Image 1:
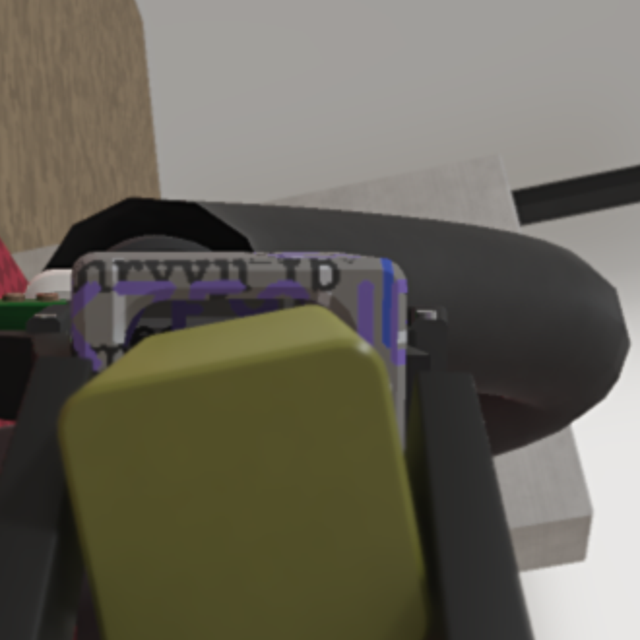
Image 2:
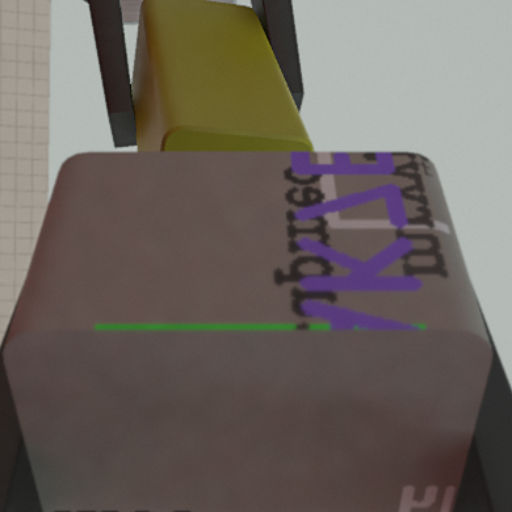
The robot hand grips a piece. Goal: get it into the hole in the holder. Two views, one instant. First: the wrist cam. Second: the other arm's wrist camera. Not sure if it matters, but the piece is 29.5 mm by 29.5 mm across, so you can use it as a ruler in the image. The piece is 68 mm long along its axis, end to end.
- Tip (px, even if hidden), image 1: [250, 422]
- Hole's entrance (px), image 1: [236, 411]
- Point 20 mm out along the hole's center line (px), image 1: [255, 432]
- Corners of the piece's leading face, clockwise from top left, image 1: [133, 343], [330, 305], [366, 500], [172, 537]
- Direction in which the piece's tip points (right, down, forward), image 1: [0.03, -0.10, 0.99]
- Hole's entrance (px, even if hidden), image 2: [240, 290]
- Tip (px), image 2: [229, 199]
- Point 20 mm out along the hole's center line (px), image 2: [241, 218]
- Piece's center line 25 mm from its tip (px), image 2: [213, 137]
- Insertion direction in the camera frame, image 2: [0.00, 0.65, -0.76]
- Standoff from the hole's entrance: 3.09 cm
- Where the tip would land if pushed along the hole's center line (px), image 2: [226, 304]
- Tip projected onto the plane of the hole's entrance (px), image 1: [222, 392]
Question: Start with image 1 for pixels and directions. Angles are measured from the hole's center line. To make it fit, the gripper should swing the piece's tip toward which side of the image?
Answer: Left
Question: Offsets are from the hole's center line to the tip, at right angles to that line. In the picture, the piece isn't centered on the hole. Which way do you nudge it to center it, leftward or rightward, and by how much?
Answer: Rightward, 2.3 mm
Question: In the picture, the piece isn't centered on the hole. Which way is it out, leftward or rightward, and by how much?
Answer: Leftward, 2.3 mm
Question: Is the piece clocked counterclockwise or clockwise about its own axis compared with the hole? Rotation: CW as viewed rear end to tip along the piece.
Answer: Counterclockwise
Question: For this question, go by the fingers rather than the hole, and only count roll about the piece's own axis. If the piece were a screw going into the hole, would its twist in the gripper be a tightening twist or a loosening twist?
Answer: It would be a loosening twist of 13 degrees.
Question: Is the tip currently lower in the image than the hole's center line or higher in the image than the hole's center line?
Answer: Higher
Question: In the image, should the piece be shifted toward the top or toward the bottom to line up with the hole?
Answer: Toward the bottom
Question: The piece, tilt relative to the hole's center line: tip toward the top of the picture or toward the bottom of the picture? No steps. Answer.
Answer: Down
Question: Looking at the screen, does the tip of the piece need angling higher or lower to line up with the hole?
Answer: Higher
